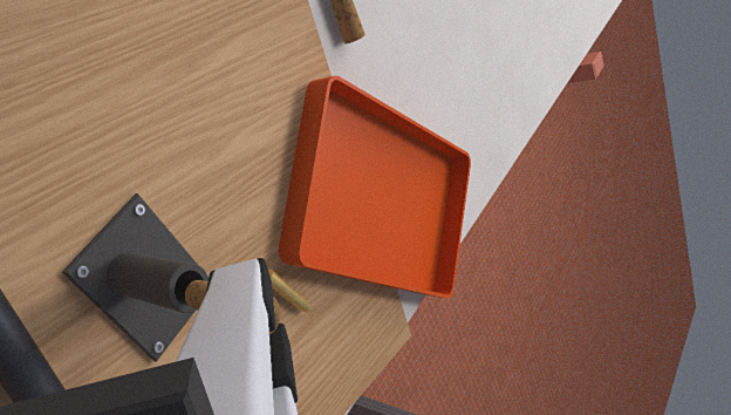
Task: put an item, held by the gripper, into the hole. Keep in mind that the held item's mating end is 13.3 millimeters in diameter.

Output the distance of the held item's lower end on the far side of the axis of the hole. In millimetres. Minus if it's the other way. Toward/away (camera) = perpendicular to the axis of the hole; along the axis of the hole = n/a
-2
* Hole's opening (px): (189, 288)
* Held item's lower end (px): (196, 293)
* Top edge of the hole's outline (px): (193, 270)
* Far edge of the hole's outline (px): (203, 291)
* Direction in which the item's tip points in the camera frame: [-0.63, -0.08, 0.77]
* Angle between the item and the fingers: 40°
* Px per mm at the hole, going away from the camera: 2.1
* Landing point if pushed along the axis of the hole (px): (185, 291)
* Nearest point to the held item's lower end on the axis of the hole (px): (201, 290)
